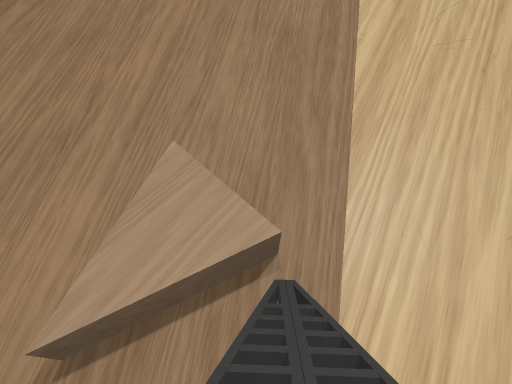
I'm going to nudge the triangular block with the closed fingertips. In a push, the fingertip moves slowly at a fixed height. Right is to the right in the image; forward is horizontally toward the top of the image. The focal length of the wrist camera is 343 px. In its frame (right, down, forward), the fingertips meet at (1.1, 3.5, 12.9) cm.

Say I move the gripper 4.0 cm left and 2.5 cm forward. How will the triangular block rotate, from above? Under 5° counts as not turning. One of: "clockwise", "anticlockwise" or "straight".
anticlockwise
